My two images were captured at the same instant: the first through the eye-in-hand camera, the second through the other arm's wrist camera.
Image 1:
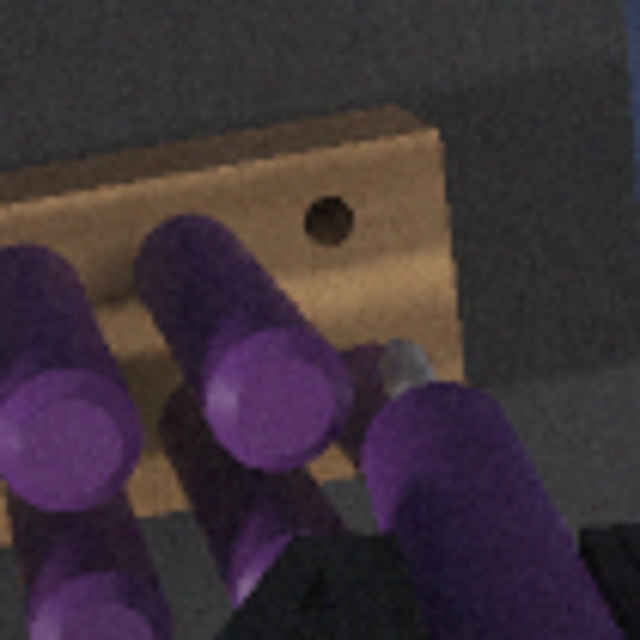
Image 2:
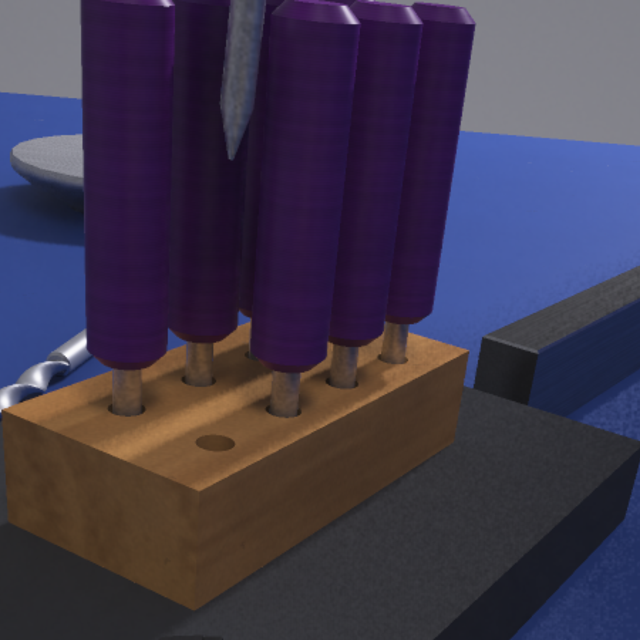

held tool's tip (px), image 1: (393, 340)
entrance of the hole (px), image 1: (329, 222)
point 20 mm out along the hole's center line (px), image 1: (373, 261)
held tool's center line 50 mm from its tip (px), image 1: (487, 575)
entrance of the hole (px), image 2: (215, 442)
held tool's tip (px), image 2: (230, 159)
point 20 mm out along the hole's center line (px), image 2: (221, 313)
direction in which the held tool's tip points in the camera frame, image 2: [-0.15, 0.92, 0.37]
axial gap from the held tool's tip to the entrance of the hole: 40.0 mm
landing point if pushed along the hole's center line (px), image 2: (217, 431)
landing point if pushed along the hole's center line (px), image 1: (301, 248)
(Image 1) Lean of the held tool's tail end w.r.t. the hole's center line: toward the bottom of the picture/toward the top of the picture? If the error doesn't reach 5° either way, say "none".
none
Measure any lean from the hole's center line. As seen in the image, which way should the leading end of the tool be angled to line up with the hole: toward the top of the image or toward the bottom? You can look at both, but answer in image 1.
bottom
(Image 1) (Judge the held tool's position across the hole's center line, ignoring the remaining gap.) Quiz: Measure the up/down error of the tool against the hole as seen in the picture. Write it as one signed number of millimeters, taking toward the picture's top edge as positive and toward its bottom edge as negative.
-2.9 mm
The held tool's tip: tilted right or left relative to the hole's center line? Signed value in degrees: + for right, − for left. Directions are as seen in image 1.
8
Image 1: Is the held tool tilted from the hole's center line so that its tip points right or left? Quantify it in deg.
right, 8°
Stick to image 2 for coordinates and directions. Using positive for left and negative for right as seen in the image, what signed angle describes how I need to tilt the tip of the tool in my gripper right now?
-4°
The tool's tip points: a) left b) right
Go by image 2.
a
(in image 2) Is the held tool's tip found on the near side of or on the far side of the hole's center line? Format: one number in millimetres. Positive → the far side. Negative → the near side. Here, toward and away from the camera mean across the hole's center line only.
4.3
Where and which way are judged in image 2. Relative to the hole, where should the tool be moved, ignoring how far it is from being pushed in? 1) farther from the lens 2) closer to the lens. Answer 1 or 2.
2
